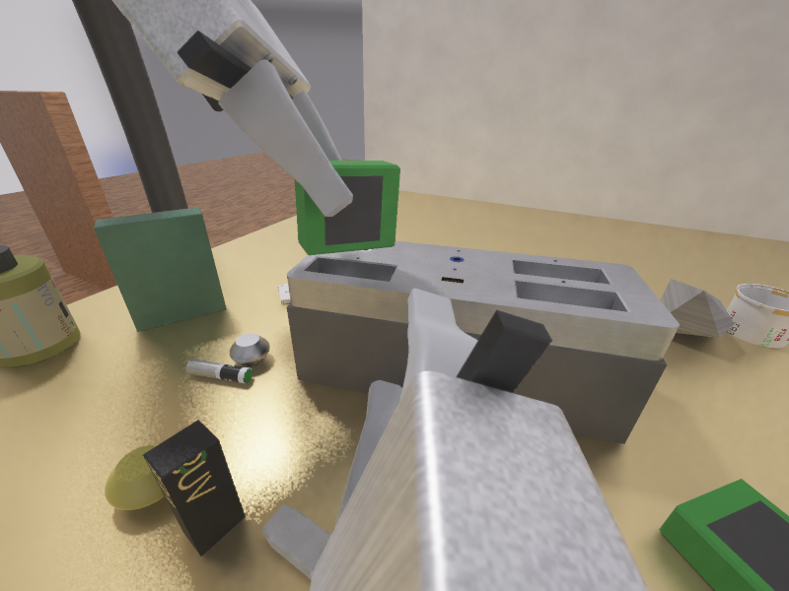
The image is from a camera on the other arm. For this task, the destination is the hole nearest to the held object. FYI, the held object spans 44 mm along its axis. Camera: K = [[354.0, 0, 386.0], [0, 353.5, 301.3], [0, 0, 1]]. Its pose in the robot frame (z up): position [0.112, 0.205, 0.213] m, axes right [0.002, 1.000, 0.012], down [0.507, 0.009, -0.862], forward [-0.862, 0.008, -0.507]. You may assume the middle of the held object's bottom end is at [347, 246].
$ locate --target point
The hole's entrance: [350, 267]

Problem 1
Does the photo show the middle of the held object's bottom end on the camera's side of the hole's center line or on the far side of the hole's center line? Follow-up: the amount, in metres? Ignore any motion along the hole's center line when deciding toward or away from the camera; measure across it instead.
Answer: 0.009 m to the camera's side
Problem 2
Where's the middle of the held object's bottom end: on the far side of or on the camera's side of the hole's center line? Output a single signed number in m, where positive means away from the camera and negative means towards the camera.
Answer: -0.009
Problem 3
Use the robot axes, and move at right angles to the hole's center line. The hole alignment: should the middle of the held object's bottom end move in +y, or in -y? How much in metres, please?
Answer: 0.000 m
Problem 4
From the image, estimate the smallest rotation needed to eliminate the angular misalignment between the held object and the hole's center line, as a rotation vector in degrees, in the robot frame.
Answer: [3, 3, 0]
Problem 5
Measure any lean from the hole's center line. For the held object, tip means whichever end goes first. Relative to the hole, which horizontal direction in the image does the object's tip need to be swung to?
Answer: Right
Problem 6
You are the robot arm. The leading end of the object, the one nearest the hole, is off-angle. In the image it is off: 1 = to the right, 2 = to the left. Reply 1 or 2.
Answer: 2
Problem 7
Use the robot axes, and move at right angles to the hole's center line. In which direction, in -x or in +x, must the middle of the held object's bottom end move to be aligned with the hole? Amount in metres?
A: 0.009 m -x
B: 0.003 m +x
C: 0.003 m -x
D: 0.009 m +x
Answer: A
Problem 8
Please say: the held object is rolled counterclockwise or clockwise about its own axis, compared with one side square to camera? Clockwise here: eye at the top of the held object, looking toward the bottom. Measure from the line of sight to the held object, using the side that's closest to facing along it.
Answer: Counterclockwise
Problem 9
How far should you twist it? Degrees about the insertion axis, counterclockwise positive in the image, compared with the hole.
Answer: -40
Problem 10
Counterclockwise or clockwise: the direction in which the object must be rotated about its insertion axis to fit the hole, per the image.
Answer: clockwise
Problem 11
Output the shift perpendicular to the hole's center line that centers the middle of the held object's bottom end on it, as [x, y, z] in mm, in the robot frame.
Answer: [-9.0, 0.5, 0.0]
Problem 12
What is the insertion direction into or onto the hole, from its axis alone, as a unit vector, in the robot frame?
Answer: [0.00, 0.00, -1.00]
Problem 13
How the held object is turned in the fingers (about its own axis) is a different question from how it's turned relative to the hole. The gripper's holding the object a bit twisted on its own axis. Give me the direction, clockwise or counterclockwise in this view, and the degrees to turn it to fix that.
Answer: Clockwise, 29°
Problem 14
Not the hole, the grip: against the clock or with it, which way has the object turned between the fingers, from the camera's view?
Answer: against
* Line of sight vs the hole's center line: 65°
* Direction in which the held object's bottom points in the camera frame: [-0.06, 0.88, 0.47]
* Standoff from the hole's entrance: 0.017 m
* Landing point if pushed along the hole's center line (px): [348, 274]
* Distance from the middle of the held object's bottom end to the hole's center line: 0.009 m
